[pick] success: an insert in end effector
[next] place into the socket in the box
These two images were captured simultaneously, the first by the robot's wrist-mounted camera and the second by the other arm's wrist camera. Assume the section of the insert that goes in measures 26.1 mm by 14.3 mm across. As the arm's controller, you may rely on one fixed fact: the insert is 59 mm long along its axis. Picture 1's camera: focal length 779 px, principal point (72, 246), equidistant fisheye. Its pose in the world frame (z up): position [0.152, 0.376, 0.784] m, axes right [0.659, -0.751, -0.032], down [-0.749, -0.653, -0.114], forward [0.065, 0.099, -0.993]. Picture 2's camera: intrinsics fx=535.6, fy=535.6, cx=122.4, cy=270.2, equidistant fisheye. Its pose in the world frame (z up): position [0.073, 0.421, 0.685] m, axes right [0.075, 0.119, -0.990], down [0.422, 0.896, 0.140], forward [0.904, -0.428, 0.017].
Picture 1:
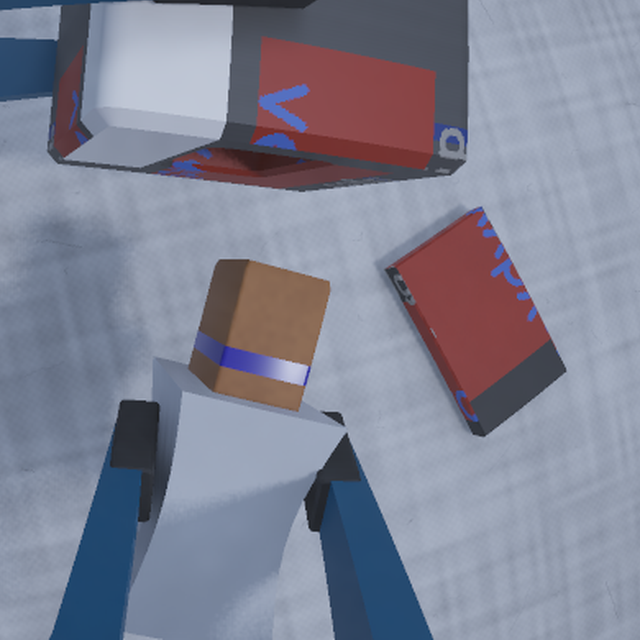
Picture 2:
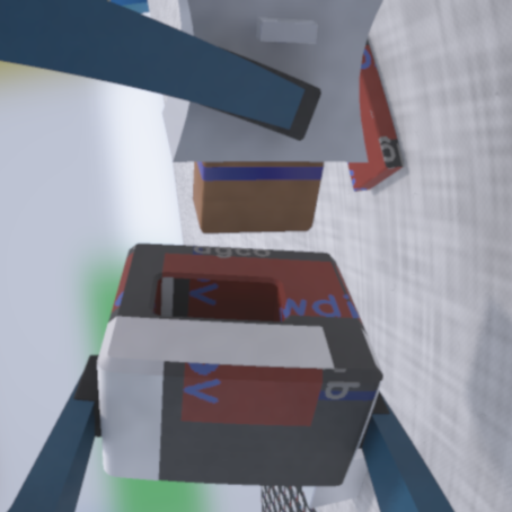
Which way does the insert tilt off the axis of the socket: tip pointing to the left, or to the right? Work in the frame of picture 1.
Right
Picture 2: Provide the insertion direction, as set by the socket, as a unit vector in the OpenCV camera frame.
[0.02, 0.88, 0.48]
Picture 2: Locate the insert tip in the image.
(250, 216)
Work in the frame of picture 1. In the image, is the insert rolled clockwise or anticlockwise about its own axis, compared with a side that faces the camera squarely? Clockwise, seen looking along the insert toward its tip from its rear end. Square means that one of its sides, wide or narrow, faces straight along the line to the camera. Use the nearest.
Clockwise
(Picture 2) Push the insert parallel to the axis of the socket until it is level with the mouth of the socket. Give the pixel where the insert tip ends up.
(244, 276)
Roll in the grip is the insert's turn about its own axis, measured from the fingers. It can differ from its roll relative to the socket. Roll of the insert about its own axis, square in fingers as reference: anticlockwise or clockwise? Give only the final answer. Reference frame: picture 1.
Clockwise
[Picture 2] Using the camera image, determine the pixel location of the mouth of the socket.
(219, 295)
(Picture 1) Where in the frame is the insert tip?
(270, 269)
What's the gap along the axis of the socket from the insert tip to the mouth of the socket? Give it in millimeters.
16.1 mm
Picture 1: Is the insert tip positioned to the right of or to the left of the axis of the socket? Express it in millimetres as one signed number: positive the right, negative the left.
6.4
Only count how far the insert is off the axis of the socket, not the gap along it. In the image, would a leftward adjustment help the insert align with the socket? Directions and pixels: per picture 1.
Yes
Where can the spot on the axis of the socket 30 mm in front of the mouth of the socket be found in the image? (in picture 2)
(228, 170)
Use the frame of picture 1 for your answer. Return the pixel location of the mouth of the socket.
(239, 164)
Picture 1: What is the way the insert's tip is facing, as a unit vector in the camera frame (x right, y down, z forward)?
[0.25, -0.97, 0.01]
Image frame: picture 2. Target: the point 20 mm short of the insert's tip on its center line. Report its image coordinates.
(259, 137)
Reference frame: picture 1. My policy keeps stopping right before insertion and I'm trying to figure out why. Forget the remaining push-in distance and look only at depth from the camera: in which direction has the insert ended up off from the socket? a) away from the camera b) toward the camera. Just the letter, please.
a
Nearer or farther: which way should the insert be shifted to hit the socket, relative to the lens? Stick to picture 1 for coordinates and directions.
Nearer
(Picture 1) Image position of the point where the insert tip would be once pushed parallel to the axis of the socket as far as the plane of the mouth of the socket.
(278, 174)
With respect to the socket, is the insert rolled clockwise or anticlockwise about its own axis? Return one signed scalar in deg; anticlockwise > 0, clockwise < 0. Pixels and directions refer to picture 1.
8.3
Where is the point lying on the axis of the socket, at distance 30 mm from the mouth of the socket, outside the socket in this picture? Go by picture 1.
(222, 354)
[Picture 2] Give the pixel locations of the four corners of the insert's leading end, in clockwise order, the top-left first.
(194, 202), (293, 200), (309, 231), (202, 234)
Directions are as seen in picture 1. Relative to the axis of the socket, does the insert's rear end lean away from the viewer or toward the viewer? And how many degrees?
3.2° toward
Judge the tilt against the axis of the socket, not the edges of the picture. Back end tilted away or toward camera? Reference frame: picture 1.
toward
